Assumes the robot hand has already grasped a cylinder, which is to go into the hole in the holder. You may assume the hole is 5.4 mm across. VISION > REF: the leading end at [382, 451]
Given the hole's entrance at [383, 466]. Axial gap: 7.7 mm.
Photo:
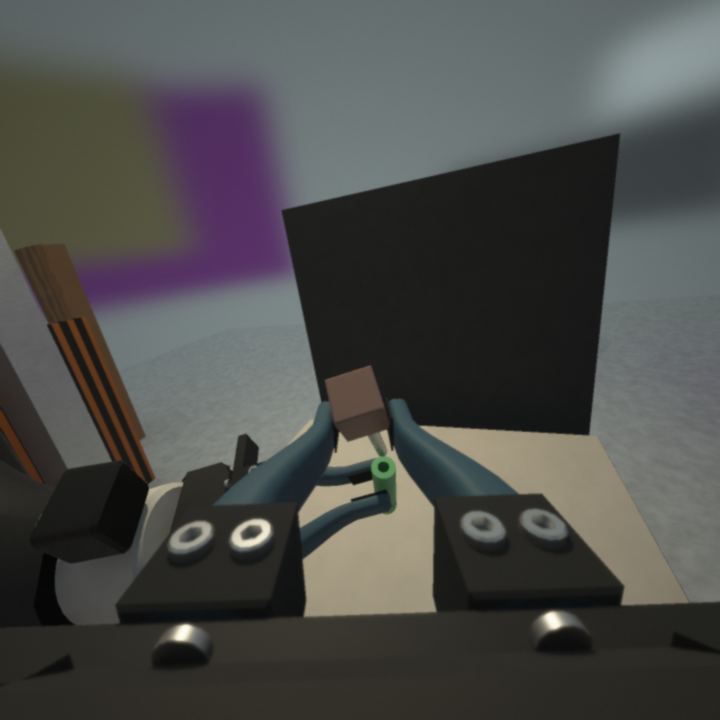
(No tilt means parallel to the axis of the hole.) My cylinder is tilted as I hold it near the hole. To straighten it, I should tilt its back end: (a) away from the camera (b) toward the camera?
a
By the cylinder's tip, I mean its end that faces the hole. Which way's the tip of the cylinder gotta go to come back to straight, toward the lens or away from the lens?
Toward
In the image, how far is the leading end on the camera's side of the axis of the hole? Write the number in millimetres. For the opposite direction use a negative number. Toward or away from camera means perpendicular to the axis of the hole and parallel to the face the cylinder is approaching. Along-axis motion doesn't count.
-3
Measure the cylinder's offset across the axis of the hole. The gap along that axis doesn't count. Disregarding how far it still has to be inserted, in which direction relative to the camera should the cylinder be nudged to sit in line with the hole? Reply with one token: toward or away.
toward
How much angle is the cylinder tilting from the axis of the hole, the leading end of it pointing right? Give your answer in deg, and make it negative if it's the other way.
6.4
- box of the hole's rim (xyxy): [377, 461, 389, 472]
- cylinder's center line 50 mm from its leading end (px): [361, 411]
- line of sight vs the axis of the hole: 29.1°
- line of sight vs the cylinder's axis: 16.2°
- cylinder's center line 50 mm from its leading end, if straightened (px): [376, 373]
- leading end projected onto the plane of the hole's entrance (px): [382, 460]
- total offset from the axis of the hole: 3 mm
